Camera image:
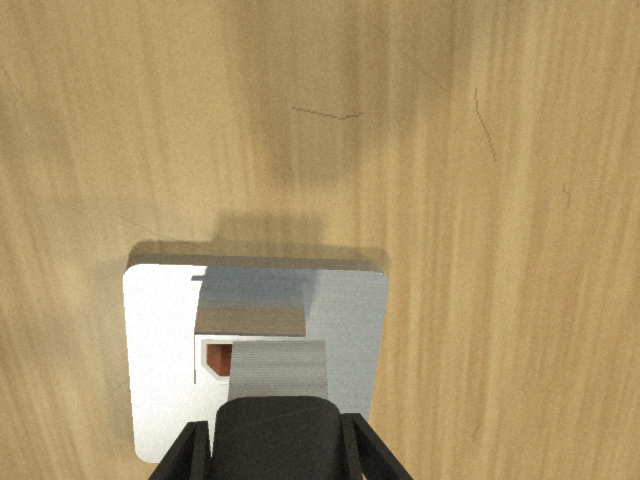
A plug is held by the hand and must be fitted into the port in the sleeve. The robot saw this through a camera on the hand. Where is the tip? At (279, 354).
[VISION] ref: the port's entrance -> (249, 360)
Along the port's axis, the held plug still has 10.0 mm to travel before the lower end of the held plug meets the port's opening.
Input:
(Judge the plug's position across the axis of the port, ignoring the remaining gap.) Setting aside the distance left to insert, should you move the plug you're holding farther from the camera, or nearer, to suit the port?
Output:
Farther
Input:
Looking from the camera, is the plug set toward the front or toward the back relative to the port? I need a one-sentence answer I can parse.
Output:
It is set toward the front.
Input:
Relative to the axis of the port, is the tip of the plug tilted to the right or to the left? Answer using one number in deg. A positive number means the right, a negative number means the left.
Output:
2
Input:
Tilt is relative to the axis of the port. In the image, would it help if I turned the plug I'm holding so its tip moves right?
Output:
No
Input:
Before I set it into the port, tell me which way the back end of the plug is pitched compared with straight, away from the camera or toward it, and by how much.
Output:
Away from the camera by 8°
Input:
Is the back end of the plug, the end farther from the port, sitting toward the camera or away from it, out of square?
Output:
Away from it
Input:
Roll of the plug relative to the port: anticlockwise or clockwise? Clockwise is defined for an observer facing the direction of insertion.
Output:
anticlockwise
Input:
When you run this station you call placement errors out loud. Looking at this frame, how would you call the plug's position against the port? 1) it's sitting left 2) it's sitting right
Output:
2
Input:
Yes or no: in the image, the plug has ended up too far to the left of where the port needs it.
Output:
No
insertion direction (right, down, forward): [-0.07, -0.50, 0.86]
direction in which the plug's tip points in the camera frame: [-0.03, -0.62, 0.78]
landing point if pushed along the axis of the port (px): (278, 322)
